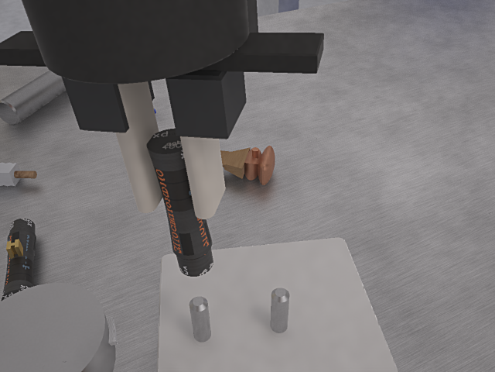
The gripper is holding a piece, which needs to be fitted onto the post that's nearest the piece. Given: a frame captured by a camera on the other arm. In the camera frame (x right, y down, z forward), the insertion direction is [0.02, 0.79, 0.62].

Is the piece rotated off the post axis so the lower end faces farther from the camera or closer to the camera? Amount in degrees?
Closer, 1°

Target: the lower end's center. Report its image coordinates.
[196, 263]

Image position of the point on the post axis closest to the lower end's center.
[193, 263]

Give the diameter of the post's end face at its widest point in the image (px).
11 px

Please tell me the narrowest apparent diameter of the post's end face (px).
9 px

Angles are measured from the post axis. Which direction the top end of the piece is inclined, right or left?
It is inclined to the left.

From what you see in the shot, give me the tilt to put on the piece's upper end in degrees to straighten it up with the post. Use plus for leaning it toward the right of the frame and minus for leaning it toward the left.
3°

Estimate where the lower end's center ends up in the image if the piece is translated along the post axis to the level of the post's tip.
[201, 301]

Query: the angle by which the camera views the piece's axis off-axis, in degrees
44°

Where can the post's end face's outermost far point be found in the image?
[197, 297]

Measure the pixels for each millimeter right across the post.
2.0

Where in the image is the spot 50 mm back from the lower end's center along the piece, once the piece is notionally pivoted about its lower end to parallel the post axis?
[185, 178]

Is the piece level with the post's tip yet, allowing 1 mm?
No

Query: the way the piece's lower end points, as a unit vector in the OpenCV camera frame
[0.08, 0.79, 0.61]

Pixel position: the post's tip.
[198, 301]

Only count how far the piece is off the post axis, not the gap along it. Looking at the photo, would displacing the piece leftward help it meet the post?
Yes

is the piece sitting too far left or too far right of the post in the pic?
too far right
